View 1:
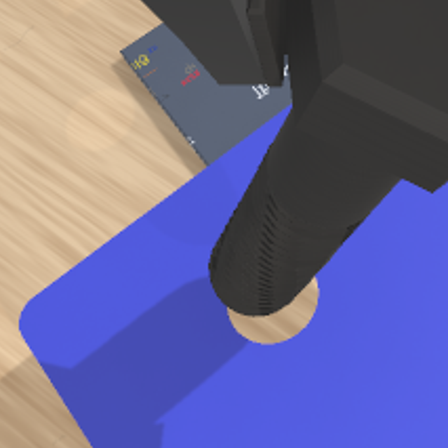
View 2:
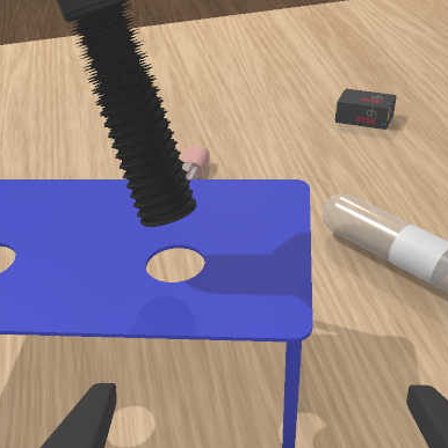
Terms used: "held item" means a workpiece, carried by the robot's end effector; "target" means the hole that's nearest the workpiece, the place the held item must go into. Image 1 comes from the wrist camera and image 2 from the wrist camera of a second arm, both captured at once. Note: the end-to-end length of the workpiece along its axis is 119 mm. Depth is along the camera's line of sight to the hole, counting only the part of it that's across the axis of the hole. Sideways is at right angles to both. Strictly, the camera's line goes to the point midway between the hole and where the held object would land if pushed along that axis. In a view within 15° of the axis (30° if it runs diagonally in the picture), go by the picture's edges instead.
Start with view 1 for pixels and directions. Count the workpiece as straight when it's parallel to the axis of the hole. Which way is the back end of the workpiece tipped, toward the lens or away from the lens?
Toward the lens
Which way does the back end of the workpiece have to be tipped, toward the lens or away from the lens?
Away from the lens
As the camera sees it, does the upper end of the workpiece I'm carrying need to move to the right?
No
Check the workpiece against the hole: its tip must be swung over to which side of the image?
Right
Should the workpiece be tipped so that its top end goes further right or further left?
left
